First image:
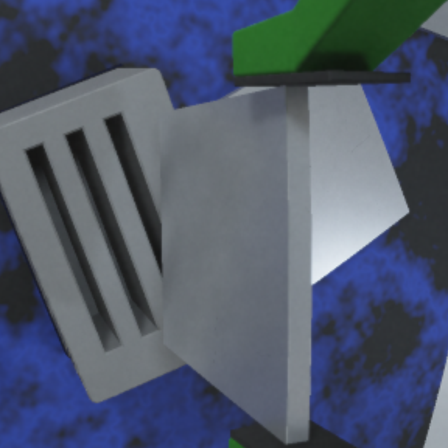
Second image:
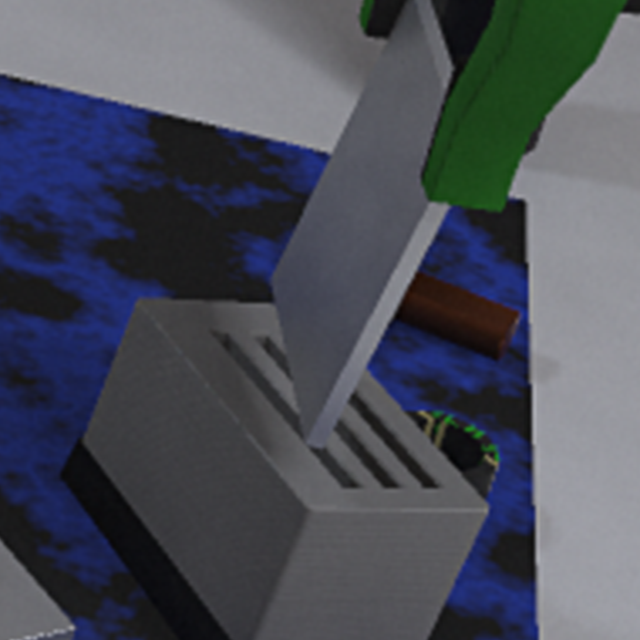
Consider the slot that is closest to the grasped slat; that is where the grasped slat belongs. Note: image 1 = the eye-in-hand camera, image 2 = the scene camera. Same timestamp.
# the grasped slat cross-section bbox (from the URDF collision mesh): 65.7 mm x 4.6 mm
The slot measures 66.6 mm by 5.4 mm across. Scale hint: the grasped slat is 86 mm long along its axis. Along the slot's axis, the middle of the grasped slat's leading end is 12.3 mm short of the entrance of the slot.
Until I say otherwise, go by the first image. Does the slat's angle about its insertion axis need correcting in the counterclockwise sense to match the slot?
Yes.
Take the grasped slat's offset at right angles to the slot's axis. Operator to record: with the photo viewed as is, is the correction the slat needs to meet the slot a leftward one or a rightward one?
Leftward
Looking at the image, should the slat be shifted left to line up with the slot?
Yes
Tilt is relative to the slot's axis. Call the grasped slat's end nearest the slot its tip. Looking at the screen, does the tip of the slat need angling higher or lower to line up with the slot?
Higher
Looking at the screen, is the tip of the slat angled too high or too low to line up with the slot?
Too low
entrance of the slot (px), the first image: (151, 221)
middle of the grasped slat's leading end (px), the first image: (169, 229)
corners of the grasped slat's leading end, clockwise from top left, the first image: (158, 113), (174, 113), (178, 342), (163, 343)
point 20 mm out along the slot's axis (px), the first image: (171, 235)
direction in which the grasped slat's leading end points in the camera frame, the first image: [-0.20, 0.05, 0.98]
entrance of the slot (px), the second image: (284, 406)
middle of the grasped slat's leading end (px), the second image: (295, 362)
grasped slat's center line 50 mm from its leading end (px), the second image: (379, 195)
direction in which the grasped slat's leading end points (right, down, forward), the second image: [-0.35, 0.74, 0.57]
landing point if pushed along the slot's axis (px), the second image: (277, 404)
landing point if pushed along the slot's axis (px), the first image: (157, 221)
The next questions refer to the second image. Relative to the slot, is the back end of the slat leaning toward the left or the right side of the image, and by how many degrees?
Toward the right side, 3 degrees
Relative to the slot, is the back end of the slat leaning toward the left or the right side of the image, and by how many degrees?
Toward the right side, 3 degrees
